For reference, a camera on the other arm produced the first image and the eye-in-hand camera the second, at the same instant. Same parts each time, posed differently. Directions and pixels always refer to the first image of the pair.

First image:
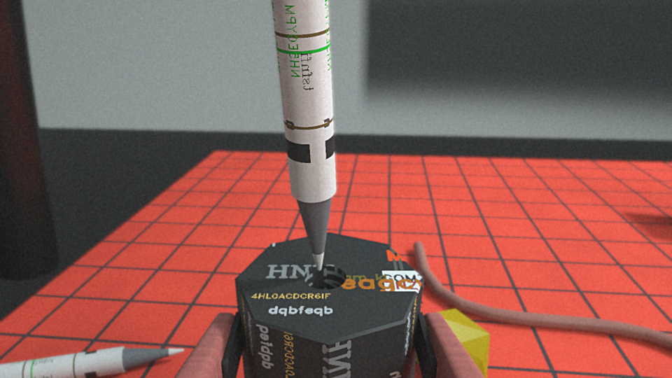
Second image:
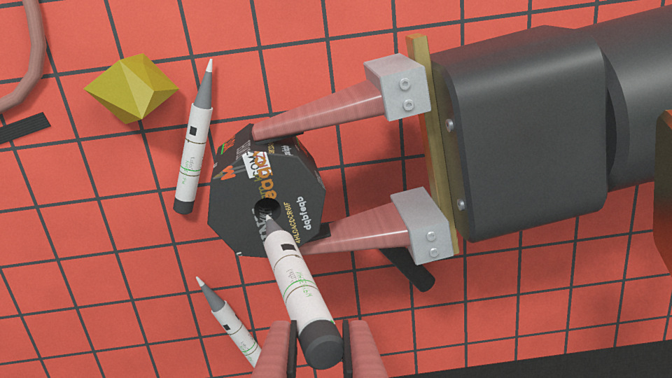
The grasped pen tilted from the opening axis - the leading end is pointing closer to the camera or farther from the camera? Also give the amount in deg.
8° farther
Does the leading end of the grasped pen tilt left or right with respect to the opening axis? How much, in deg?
3° right
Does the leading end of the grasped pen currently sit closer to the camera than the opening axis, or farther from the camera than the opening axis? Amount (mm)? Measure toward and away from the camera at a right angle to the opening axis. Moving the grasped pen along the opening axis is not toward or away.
0.6 mm farther
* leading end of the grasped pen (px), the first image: (319, 269)
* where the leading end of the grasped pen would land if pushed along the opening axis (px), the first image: (319, 275)

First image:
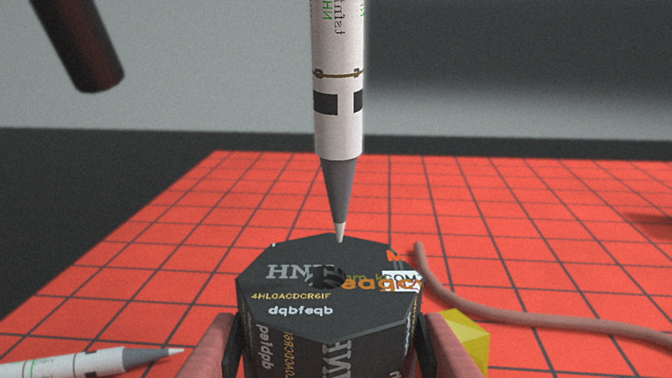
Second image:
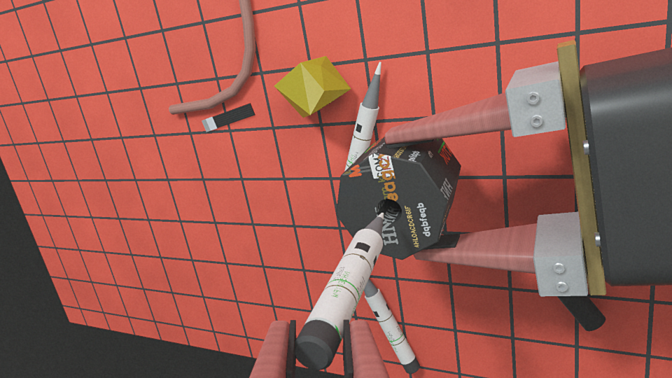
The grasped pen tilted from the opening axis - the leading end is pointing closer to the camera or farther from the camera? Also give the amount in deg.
3° farther
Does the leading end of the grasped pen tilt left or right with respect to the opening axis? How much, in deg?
1° right
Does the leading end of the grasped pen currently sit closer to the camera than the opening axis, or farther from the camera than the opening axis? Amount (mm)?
1.1 mm closer
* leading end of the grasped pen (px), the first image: (339, 241)
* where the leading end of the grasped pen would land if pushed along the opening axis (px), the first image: (339, 279)

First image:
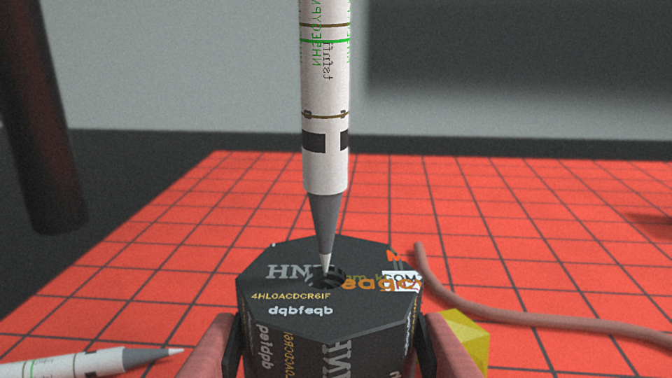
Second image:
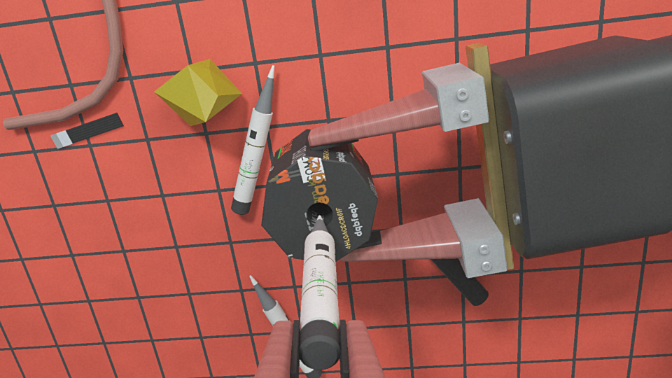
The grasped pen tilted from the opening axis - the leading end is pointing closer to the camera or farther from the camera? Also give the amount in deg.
0°
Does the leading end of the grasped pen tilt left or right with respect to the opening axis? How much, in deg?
0°
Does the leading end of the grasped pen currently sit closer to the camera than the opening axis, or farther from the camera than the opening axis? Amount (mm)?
0.0 mm
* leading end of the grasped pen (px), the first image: (325, 271)
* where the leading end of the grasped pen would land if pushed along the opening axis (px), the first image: (325, 277)
